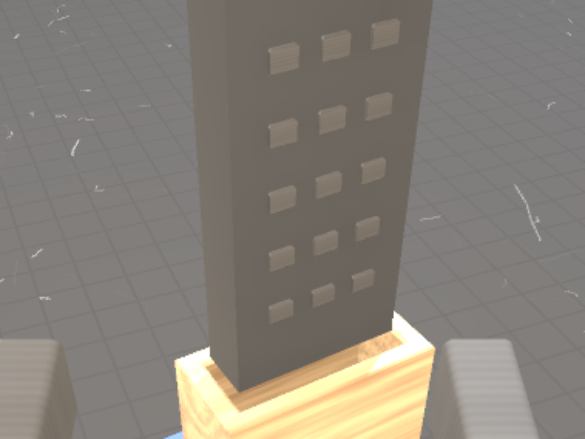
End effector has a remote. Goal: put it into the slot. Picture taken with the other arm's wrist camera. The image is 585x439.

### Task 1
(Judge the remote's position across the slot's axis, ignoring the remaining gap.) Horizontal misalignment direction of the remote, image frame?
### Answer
left
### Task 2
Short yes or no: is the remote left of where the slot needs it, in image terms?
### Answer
Yes
